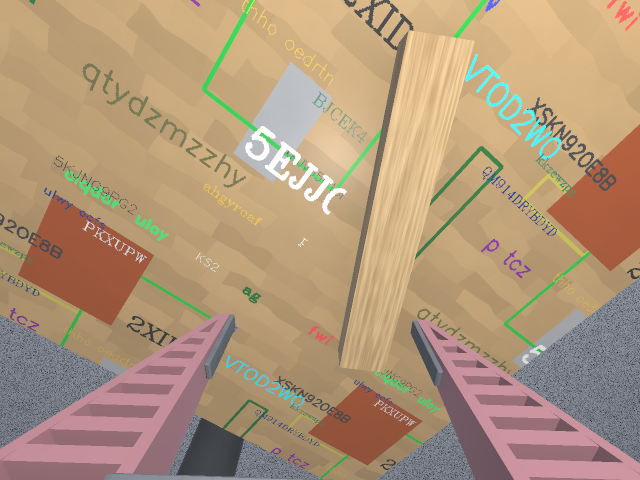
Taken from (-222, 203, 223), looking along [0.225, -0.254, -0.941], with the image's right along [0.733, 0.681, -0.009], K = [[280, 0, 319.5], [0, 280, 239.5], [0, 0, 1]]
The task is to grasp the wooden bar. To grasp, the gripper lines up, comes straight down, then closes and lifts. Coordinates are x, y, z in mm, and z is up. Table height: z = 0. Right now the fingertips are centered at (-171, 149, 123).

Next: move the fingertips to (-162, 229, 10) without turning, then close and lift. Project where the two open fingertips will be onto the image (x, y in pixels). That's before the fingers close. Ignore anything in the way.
(355, 169) and (456, 172)

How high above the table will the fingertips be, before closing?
10 mm

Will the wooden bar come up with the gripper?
Yes.

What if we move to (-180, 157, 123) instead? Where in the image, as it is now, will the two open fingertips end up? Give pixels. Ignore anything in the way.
(230, 296) and (412, 302)

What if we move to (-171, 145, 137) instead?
(219, 348) and (415, 354)
